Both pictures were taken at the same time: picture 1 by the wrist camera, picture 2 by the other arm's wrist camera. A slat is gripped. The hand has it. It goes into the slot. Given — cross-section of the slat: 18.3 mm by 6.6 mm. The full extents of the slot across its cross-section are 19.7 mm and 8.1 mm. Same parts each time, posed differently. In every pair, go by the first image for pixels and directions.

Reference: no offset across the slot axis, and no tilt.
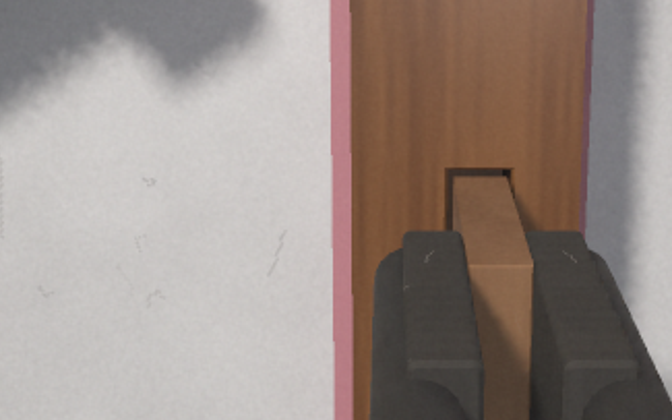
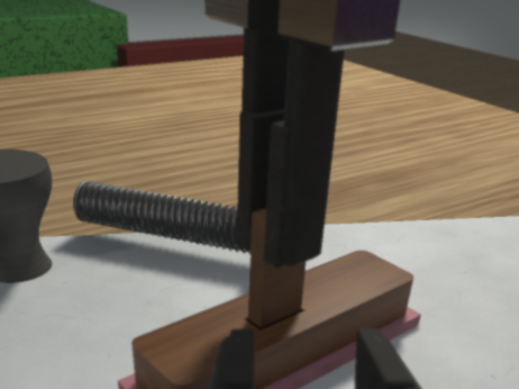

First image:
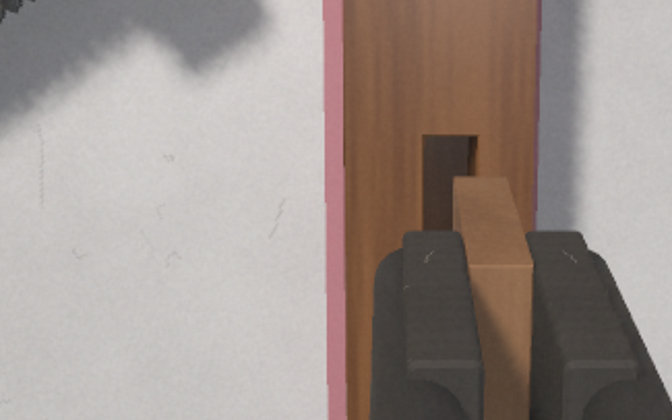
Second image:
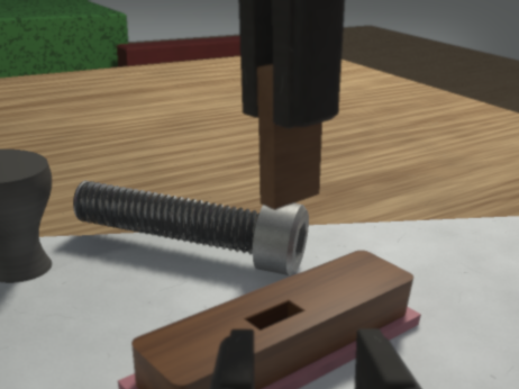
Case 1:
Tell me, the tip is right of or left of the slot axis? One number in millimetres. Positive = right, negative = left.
0
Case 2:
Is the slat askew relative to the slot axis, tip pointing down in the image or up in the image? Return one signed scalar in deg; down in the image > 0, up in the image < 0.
-3
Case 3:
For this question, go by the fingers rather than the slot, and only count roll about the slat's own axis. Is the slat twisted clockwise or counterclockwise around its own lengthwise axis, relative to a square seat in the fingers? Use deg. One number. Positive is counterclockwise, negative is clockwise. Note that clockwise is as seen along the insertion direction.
0
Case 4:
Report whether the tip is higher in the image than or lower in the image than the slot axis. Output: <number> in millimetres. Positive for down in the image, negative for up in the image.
-3
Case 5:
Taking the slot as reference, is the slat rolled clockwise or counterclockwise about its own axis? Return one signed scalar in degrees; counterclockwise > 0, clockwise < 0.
0

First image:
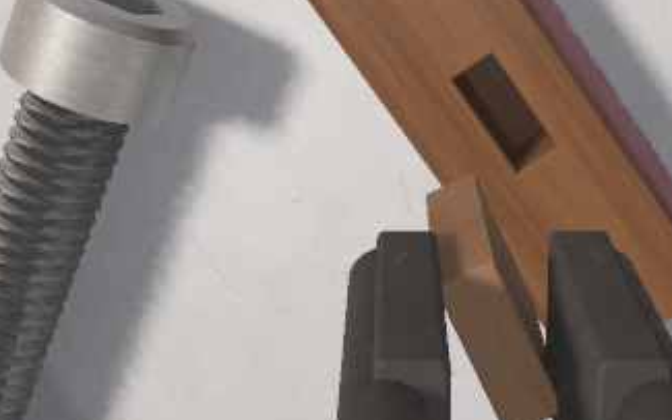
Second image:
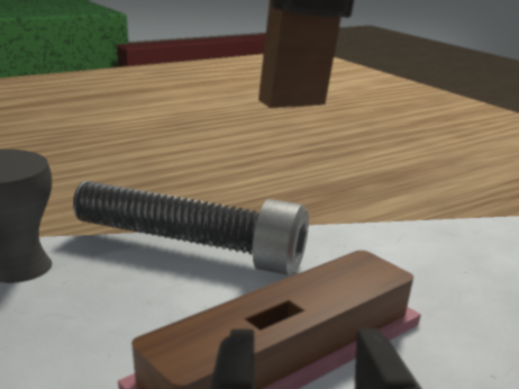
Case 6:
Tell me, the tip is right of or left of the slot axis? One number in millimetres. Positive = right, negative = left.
-4
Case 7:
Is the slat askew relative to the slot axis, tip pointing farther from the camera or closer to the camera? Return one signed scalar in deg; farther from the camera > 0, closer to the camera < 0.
4
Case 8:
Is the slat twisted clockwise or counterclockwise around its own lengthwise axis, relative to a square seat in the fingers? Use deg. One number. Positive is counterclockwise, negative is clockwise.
25
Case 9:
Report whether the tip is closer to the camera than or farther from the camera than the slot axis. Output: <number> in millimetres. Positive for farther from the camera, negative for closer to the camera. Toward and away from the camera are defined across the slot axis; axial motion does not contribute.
-1
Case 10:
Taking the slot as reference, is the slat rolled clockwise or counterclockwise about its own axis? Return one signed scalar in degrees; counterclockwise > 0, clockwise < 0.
-10

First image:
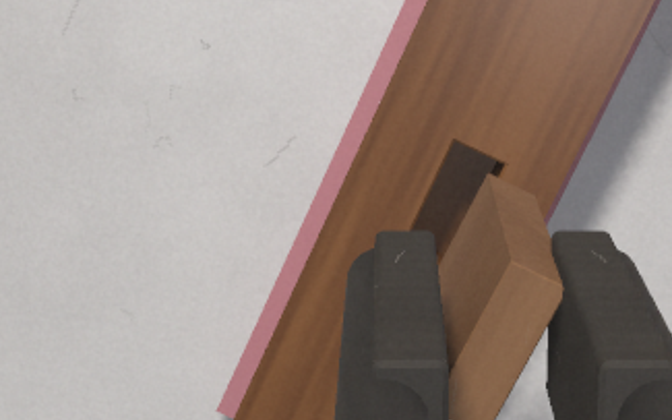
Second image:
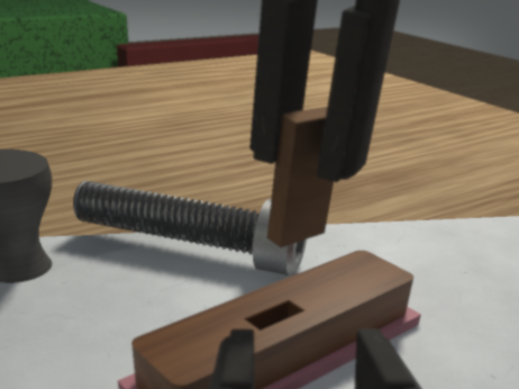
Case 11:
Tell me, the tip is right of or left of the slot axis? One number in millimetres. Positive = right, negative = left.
4
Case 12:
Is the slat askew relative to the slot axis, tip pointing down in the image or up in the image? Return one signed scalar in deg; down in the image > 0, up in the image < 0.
-2
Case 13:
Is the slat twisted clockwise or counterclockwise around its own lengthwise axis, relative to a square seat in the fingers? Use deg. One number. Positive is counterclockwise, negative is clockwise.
-26
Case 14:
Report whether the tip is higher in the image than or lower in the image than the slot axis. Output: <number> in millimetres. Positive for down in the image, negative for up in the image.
-3
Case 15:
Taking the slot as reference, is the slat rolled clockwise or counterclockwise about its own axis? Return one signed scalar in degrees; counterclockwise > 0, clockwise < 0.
-2

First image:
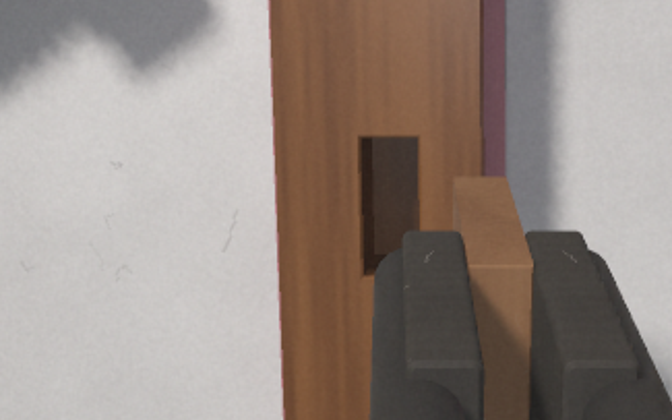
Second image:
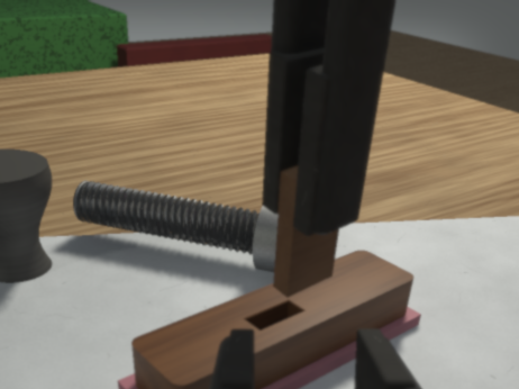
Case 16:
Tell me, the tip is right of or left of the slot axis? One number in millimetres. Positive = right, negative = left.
13
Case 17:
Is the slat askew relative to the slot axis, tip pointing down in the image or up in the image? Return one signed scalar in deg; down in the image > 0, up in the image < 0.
-5
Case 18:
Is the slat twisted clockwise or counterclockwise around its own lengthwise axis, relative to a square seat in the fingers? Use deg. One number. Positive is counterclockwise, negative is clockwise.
0
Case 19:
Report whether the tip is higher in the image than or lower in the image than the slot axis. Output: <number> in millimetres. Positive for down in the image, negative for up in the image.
1
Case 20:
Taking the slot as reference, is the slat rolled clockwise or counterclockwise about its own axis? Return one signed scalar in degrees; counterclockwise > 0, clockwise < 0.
-1
